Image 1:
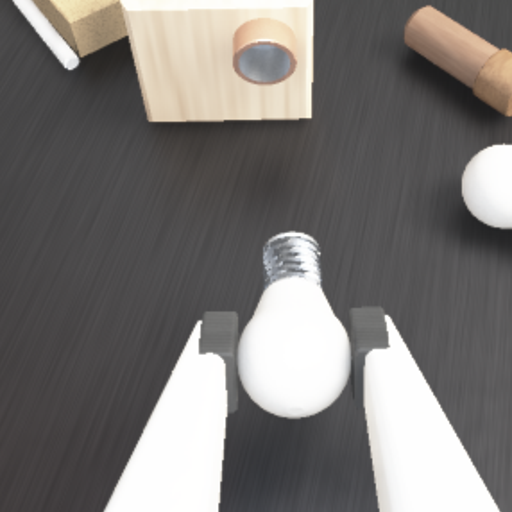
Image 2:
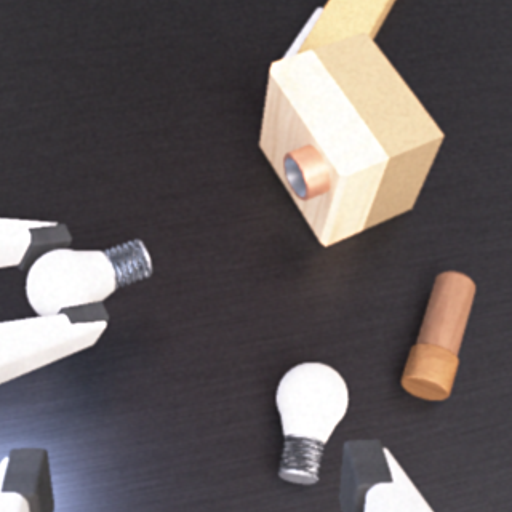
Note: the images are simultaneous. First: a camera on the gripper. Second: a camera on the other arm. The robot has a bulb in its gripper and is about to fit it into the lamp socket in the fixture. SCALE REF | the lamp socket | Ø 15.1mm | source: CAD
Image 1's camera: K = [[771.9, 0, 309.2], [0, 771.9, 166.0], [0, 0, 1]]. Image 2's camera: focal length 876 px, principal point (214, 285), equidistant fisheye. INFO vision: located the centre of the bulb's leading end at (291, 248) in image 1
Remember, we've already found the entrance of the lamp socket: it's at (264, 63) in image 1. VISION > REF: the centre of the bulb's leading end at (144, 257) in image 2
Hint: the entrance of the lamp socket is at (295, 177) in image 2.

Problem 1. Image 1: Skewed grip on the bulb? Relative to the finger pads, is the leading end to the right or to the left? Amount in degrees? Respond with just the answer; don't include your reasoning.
0°
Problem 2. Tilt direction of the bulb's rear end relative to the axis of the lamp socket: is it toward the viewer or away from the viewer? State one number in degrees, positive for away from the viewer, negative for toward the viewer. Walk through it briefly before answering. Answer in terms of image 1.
If it were straight, the bulb would be seen about 58° from end-on
It's seen about 52° from end-on
Its rear end leans 58 - 52 = 6° toward the viewer, so its leading end points away from the viewer
Final answer: -6
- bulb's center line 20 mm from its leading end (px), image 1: (293, 319)
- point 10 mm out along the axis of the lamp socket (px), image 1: (264, 88)
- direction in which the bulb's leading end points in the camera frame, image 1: [-0.04, -0.72, 0.69]
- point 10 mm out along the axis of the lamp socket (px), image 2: (271, 187)
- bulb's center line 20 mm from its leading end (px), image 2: (90, 277)
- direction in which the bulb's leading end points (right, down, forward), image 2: [0.89, -0.34, 0.32]
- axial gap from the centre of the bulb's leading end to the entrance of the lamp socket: 62.8 mm
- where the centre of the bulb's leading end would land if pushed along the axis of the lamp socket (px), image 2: (303, 190)
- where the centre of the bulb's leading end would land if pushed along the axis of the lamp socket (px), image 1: (285, 64)
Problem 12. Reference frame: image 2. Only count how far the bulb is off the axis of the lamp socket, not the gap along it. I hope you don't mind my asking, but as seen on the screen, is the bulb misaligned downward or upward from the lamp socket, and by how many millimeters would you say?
Downward, 5.6 mm
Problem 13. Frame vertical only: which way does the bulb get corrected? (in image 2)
Toward the top
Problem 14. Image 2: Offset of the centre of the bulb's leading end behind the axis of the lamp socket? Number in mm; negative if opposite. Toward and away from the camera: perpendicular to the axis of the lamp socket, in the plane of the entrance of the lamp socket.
-2.5
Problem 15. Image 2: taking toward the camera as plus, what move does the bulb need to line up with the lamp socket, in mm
-2.5 mm
